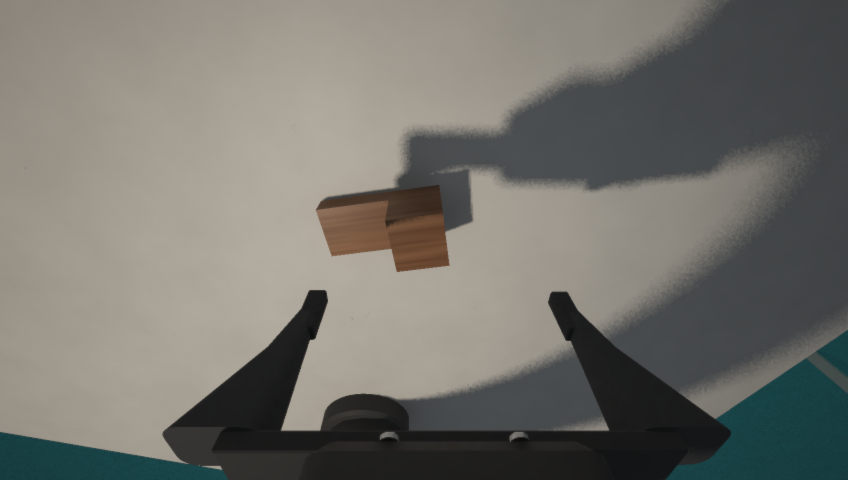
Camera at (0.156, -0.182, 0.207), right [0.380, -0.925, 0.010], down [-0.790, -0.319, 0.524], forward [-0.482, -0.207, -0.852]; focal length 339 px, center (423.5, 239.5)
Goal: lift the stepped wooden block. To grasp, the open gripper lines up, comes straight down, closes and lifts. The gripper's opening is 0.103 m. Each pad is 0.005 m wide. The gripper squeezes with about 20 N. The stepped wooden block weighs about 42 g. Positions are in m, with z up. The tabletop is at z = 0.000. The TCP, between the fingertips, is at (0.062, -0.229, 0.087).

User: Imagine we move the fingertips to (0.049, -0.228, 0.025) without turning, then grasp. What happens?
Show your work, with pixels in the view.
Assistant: Open fingertips: (343, 244) and (504, 245)
Their height above the table: 0.025 m
Way in: clear.
The fingers overlap it by 0.016 m from their tips.
Width at the pads: 0.033 m
Once gripped, the pads press on it about 10° from head-on.
Weight: about 42 g
Center of mass: (398, 226), 0.016 m horizontally from the middle of where it's gripped
The pads can hold that.
Answer: It's held firmly, and lifts cleanly.

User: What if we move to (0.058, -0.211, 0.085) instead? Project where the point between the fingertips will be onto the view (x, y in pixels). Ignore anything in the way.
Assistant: (400, 287)

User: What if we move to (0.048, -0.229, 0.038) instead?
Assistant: (425, 258)

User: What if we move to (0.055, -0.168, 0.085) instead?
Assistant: (305, 265)

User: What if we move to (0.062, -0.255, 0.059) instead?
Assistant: (479, 276)

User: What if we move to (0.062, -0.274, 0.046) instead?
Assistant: (504, 271)

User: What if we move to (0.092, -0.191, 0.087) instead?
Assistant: (381, 215)

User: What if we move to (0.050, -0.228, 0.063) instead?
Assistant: (427, 281)

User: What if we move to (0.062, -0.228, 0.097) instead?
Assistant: (437, 311)
